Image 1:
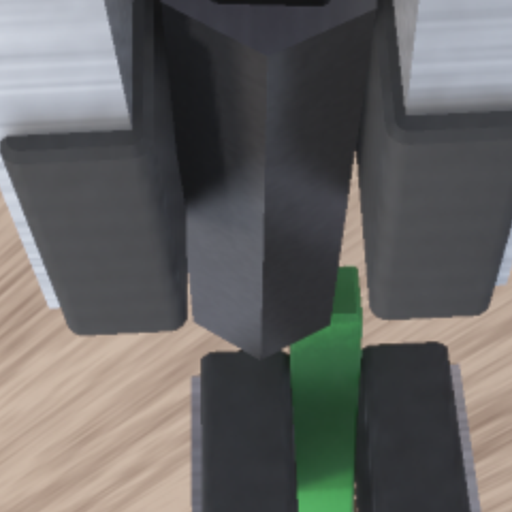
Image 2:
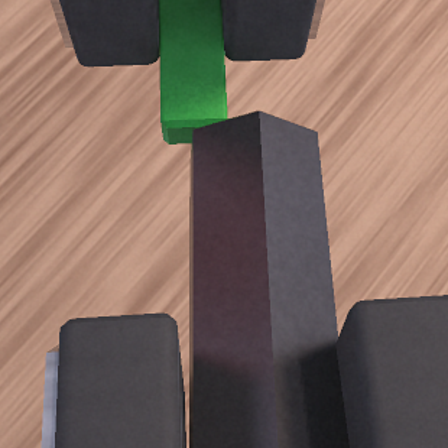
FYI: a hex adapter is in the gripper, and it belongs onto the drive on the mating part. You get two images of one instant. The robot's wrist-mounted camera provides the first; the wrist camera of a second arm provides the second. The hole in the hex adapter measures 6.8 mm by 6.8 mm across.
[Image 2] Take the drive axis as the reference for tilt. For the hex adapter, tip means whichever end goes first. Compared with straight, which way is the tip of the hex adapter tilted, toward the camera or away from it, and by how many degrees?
Away from the camera, 14.0°
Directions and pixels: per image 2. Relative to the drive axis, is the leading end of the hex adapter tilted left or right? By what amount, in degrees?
Right, 1.2°
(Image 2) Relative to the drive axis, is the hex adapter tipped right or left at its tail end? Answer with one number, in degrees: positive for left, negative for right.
1.2
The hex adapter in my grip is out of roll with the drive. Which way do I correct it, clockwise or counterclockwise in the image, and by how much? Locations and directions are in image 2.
Counterclockwise, by 3.6°.
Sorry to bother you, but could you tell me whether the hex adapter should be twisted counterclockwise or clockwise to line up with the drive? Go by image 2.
Counterclockwise
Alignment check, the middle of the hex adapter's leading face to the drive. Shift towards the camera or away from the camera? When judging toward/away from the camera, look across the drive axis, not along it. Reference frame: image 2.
Away
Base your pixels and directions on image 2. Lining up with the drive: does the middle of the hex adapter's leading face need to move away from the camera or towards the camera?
Away
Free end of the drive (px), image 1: (324, 290)
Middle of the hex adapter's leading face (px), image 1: (262, 289)
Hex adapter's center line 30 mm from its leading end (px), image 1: (267, 94)
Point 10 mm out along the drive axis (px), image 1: (325, 213)
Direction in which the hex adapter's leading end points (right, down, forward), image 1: [-0.02, 0.41, 0.91]
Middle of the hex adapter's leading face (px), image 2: (251, 146)
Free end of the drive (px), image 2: (194, 135)
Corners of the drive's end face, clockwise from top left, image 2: (166, 127), (222, 125), (221, 142), (168, 144)
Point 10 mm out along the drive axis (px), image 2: (198, 238)
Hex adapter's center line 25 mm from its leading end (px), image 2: (265, 421)
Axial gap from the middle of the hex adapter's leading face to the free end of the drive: 0.0016 m
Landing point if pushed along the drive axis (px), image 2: (250, 130)
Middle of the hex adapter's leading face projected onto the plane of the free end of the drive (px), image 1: (263, 301)
